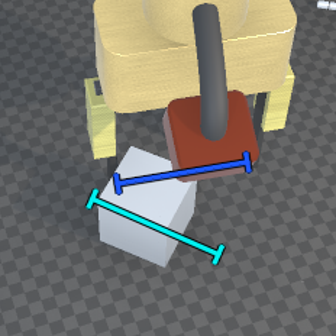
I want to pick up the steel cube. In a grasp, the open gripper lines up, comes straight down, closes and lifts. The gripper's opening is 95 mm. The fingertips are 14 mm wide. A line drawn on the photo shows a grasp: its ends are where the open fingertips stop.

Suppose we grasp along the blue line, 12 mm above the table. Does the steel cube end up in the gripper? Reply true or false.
false
